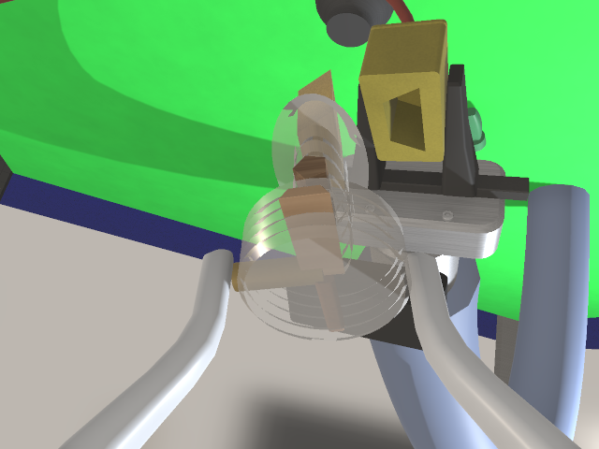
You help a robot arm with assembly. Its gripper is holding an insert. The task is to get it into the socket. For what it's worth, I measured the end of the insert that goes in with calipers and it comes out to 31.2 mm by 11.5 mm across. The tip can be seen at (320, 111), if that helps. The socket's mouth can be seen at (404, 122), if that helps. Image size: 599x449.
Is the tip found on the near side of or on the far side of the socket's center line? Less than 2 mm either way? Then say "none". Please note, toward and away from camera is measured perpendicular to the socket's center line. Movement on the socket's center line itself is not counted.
near side
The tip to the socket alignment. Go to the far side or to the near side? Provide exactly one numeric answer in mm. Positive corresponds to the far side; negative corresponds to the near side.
6
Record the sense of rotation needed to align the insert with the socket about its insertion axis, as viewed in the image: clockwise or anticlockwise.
anticlockwise
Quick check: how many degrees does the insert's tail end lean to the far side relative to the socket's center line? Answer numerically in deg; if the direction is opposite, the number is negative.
-15.8
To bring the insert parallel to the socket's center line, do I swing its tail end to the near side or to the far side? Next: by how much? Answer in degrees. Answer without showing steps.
far side, 15.8°
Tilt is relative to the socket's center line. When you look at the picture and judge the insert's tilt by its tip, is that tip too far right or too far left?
The tip is too far left.
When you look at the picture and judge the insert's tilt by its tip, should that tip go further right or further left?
The tip should go further right.
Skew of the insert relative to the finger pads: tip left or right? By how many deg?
0.0°
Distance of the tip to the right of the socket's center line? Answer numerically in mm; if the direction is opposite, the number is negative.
-30
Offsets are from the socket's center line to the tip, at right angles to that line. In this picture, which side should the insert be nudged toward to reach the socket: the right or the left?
It should be nudged toward the right.
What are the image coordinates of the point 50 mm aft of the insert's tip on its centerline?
(322, 218)
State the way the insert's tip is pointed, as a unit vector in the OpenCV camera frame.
[0.02, -0.75, 0.66]
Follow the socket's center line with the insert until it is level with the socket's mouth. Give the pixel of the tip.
(324, 94)
